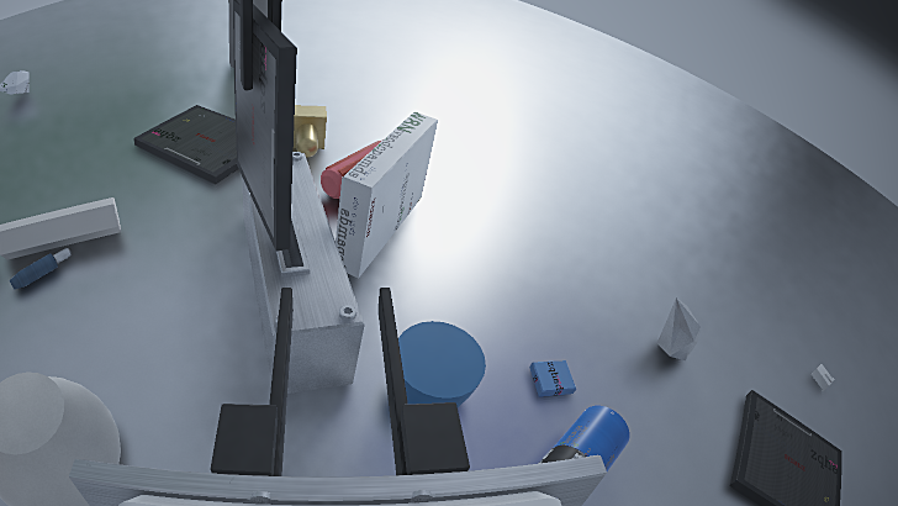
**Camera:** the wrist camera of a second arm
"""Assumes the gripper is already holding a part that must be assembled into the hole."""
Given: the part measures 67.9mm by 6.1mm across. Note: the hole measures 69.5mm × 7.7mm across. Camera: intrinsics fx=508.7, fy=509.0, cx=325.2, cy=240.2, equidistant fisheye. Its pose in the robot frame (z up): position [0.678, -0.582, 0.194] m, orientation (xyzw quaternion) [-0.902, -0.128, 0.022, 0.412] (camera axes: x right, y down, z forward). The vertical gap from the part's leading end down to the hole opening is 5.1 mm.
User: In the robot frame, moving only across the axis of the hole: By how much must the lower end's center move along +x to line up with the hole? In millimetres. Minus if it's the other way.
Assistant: 10.2
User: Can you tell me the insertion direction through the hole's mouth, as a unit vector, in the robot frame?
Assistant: [0.00, 0.00, -1.00]
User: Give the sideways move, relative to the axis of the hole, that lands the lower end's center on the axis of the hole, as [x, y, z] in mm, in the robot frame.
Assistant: [10.2, 0.7, 0.0]
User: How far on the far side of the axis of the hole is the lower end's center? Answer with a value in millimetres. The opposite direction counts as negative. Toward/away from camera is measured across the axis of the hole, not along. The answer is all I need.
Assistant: 2.7
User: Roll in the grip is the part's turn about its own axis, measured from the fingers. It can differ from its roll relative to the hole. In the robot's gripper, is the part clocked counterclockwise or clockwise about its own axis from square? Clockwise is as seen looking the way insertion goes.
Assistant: counterclockwise
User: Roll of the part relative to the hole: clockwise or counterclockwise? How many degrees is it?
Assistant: counterclockwise, 9 deg
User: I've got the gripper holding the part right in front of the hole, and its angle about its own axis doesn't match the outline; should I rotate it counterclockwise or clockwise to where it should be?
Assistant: Rotate it 9° clockwise.
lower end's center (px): (260,202)
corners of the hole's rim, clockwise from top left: (264,174), (279,172), (304,266), (285,268)
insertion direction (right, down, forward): [-0.07, 0.75, 0.66]
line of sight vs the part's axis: 53 deg
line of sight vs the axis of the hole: 51 deg
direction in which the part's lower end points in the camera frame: [-0.07, 0.75, 0.66]
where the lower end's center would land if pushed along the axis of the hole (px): (260,211)
